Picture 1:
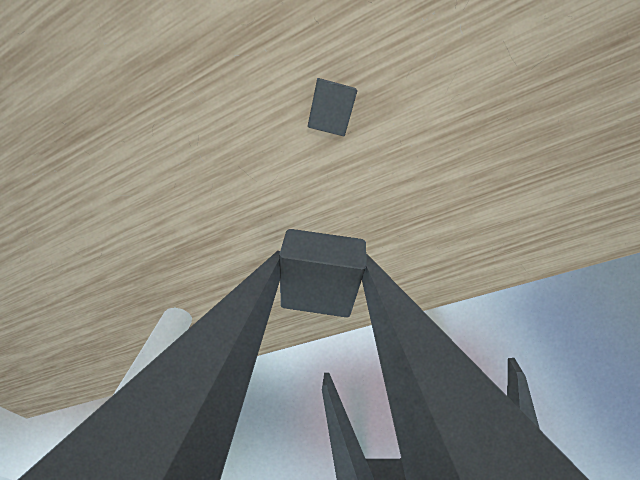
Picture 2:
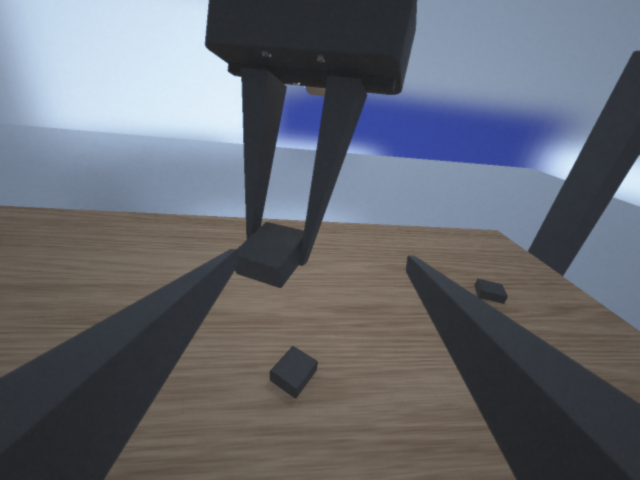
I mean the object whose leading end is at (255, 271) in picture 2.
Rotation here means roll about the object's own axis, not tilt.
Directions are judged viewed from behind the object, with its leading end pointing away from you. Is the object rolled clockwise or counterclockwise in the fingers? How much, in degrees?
Clockwise, 5°

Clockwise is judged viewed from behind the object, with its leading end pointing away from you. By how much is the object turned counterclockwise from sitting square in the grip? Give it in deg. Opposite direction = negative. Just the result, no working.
-5

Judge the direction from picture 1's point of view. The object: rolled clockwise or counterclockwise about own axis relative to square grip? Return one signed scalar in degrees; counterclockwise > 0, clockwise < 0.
-5

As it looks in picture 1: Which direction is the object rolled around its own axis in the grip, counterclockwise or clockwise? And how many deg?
Clockwise, 5°
